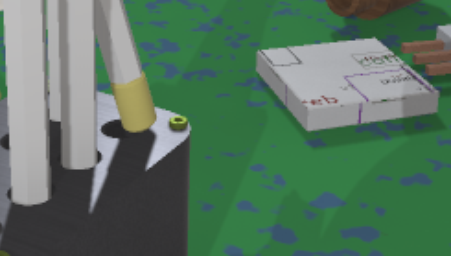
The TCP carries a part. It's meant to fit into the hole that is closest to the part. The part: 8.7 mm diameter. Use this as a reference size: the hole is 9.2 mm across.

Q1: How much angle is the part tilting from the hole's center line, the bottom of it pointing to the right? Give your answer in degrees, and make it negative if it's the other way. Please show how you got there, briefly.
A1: Bottom at x=140, y=124
30 mm back along its center line: x=110, y=20
If it were straight, that would be at x=141, y=13
The difference has a component of 31.0 px to the left
At about 4.23 px/mm, that's 31.0 / 4.23 = 7.3 mm
Its back end leans asin(7.3 / 30) = 14° that way, so its bottom points to the right
Answer: +14
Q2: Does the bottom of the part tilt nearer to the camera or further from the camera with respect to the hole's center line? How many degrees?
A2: further, 3°
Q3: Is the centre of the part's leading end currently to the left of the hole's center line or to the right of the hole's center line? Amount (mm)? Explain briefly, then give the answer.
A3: Bottom at x=140, y=124, hole at x=121, y=128
Gap along the axis ≈ 1.0 mm
Pushed straight in, it lands at x=140, y=128
Its miss has a component of 18.9 px to the right
Scale that way ≈ 4.04 px/mm
Offset = 18.9 / 4.04 = 4.7 mm
Answer: right, 4.7 mm
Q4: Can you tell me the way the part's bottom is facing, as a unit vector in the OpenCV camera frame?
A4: [0.17, 0.90, 0.41]
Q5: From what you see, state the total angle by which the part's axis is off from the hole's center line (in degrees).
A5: 15°
